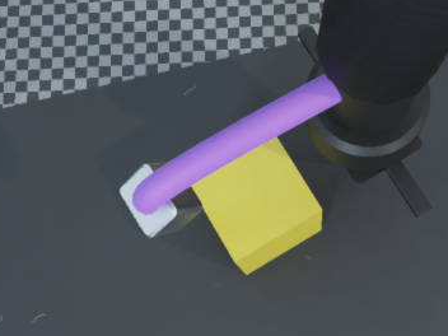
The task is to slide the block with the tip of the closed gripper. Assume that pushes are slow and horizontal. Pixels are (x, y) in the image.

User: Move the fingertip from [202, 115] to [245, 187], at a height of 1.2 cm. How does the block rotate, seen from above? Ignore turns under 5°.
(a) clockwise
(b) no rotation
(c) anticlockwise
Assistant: b

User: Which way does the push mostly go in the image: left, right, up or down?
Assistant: down
